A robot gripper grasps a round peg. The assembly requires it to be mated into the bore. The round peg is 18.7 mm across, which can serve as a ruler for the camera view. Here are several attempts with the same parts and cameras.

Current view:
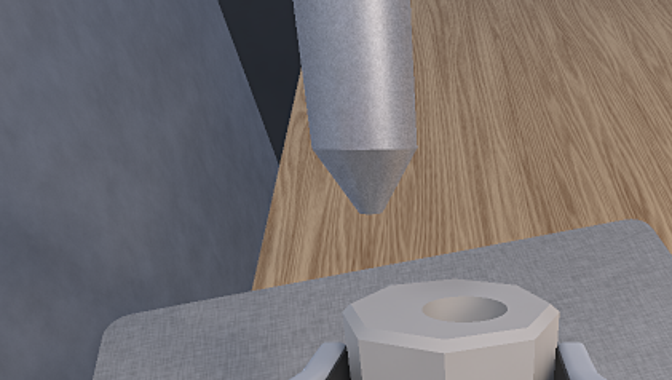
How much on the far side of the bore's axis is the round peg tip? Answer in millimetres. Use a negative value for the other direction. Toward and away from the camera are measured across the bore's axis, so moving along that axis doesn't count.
-7

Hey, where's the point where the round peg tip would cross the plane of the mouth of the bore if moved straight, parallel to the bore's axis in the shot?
[380, 322]

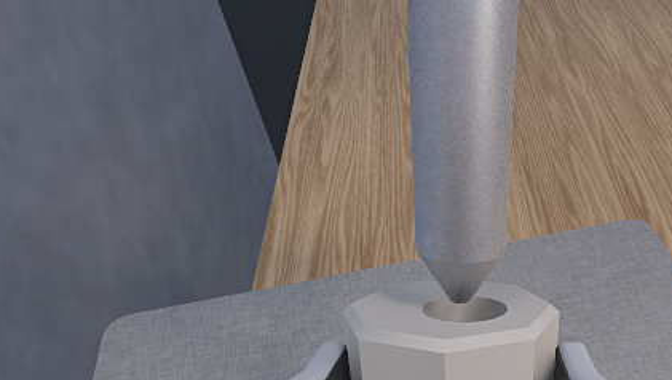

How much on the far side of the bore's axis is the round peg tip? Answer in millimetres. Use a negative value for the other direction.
-2

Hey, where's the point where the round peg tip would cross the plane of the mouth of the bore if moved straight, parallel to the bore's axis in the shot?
[460, 310]

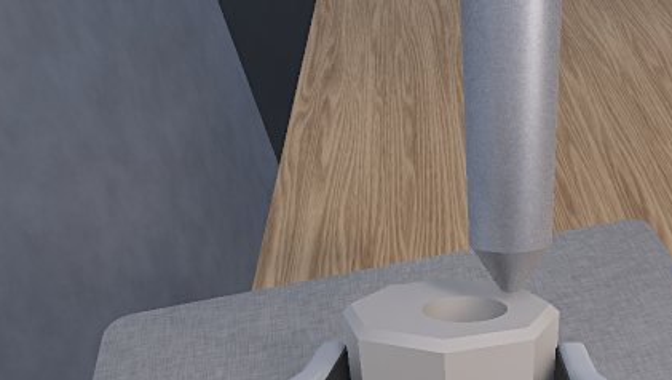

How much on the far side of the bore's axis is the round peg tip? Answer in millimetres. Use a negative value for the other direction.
8

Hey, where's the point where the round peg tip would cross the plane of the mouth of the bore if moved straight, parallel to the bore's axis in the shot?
[509, 299]

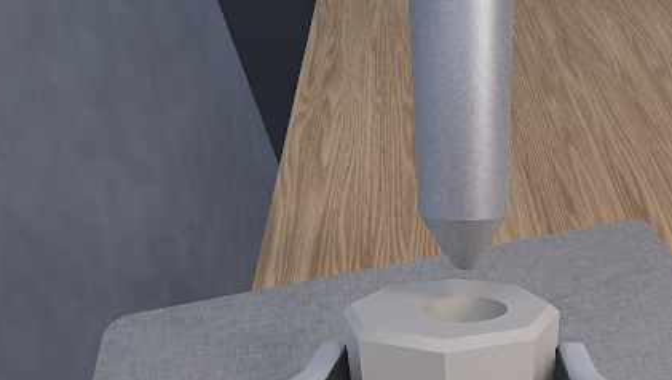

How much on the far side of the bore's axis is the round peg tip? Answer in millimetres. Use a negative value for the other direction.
0

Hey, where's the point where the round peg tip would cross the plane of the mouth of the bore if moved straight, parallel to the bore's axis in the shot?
[464, 308]
